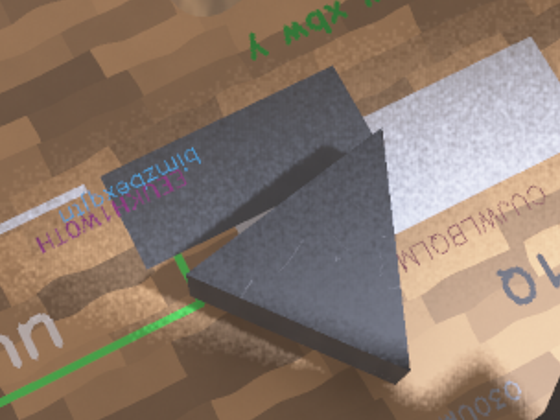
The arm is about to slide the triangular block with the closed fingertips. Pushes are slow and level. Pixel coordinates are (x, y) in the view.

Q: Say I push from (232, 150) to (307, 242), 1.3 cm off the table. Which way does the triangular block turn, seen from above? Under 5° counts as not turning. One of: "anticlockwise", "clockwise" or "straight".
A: straight
